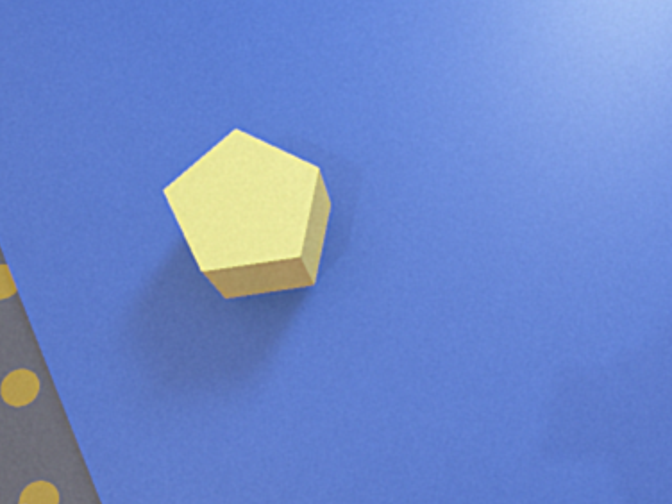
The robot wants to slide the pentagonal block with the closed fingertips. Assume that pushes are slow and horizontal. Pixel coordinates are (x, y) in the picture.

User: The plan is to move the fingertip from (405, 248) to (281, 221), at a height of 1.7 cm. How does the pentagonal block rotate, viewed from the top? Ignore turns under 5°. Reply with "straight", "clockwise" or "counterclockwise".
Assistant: straight
